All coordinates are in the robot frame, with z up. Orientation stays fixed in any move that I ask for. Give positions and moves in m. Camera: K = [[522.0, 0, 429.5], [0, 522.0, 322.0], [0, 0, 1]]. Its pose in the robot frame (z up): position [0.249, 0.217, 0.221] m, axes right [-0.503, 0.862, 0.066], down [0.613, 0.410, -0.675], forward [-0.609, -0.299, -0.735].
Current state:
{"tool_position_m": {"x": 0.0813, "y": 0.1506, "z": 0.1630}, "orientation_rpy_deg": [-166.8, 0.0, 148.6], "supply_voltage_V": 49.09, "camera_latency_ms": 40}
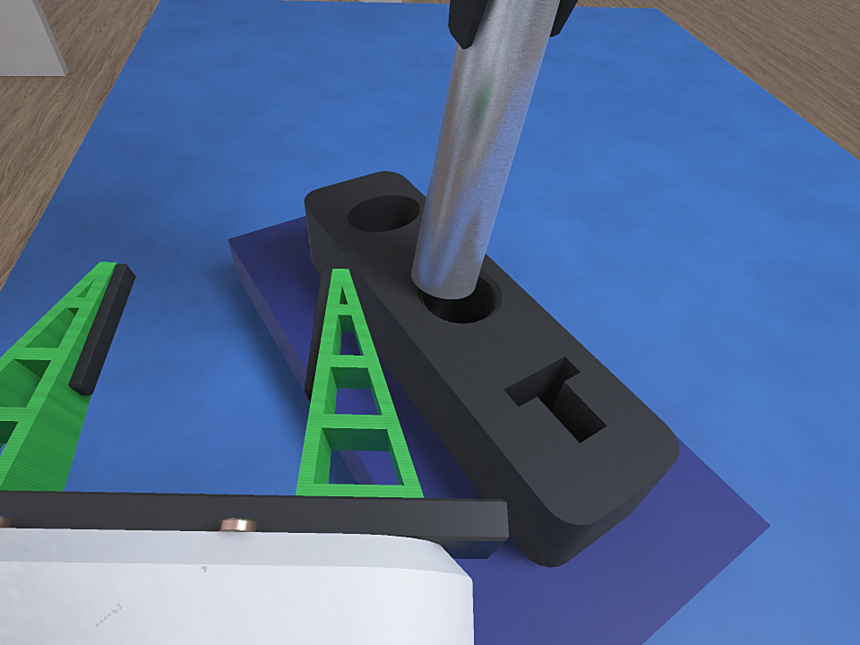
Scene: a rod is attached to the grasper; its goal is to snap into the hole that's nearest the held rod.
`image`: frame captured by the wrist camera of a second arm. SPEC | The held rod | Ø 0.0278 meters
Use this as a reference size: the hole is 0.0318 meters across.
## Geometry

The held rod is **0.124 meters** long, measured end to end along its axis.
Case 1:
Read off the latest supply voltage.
49.09 V
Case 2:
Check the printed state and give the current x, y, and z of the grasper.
{"x": 0.0813, "y": 0.1506, "z": 0.1630}
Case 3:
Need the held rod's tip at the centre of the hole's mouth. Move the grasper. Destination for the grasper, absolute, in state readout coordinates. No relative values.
{"x": 0.0823, "y": 0.1594, "z": 0.1605}
